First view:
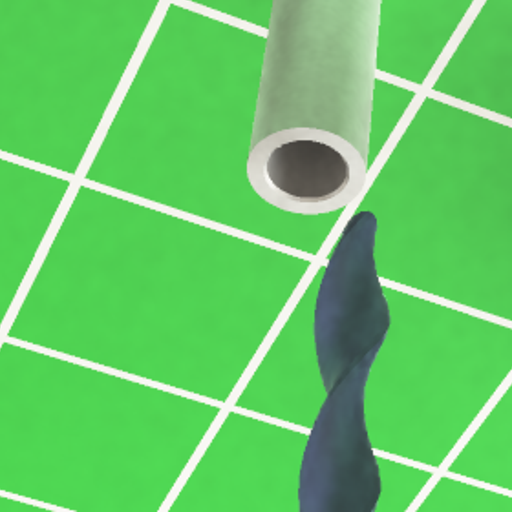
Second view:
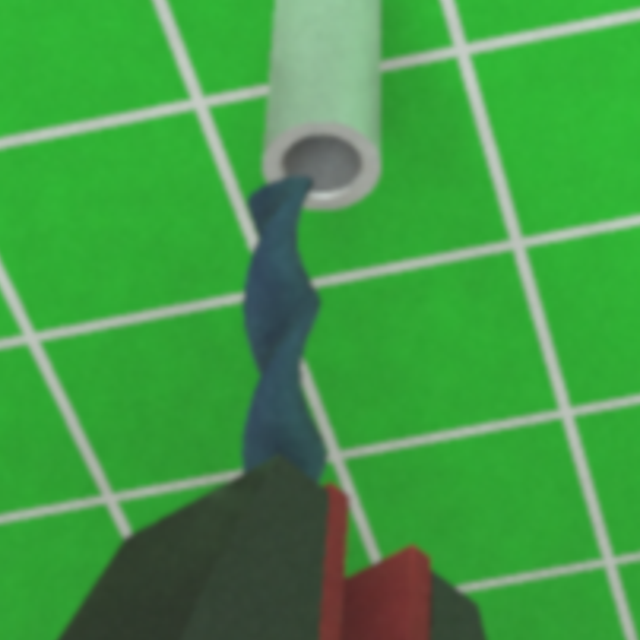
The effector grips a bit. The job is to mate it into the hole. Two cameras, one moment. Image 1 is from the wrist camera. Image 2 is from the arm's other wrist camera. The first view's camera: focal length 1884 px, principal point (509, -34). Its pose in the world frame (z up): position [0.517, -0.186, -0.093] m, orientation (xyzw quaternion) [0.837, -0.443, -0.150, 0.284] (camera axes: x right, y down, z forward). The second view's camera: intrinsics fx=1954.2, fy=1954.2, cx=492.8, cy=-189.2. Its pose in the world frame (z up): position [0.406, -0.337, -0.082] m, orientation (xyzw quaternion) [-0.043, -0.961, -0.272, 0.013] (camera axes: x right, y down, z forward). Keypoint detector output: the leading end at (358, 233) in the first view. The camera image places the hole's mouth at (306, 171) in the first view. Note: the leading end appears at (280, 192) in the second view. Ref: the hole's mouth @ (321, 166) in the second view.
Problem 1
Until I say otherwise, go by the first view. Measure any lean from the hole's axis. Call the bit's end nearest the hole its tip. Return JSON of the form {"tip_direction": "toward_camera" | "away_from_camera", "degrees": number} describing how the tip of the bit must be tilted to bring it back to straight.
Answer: {"tip_direction": "away_from_camera", "degrees": 4.3}
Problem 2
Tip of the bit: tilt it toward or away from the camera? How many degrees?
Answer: Away, 4.3°
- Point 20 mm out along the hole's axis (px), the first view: (282, 366)
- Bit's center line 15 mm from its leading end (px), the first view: (346, 397)
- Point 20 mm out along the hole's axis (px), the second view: (314, 354)
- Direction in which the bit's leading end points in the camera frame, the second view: [-0.11, -0.48, 0.87]
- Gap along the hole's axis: 6.8 mm
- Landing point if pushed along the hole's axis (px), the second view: (284, 133)
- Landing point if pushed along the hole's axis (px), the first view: (364, 171)
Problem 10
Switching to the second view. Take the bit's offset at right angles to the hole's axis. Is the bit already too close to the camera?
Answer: Yes
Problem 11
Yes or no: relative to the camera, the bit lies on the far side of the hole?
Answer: No
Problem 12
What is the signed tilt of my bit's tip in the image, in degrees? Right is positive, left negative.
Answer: -3.1°
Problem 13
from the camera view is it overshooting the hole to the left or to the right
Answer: to the left
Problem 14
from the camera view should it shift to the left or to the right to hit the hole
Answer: to the right
